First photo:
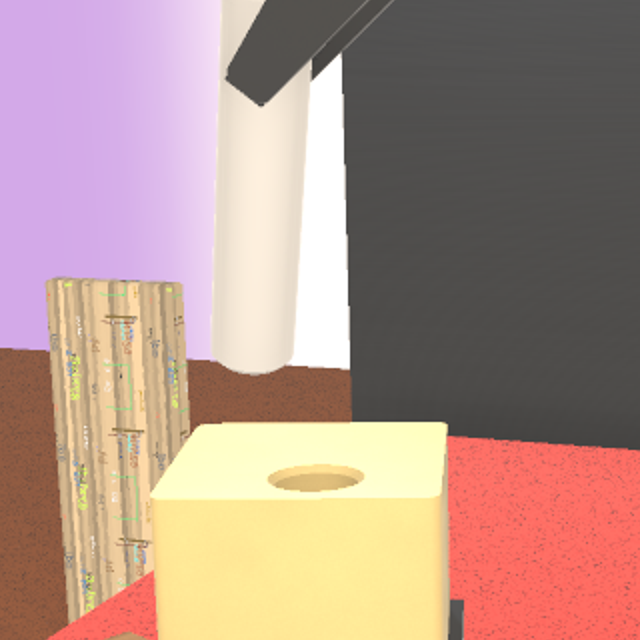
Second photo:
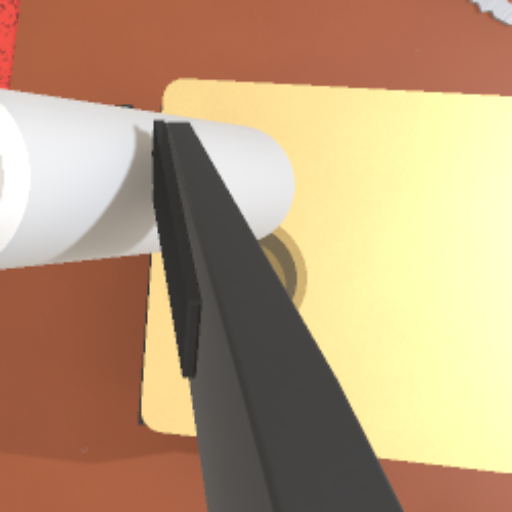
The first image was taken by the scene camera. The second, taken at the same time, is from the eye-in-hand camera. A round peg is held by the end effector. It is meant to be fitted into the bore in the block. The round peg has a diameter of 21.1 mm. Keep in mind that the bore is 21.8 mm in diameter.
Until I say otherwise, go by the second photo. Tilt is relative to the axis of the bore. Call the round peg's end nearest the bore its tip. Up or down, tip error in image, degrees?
Up 5.3°

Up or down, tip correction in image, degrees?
Down 5.3°

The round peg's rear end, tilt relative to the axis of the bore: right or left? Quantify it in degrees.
left, 19.9°

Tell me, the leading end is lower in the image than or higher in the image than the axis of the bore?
higher

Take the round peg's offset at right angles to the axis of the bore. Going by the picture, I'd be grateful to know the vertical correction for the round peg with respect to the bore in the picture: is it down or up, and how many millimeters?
Down, 15.2 mm
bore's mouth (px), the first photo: (316, 477)
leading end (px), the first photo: (252, 356)
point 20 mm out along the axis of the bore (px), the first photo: (313, 402)
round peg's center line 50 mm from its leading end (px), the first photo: (260, 178)
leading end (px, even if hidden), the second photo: (240, 184)
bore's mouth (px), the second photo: (242, 276)
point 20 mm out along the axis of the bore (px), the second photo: (244, 272)
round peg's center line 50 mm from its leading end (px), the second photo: (124, 181)
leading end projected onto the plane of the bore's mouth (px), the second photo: (237, 202)
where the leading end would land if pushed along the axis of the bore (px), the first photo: (257, 479)
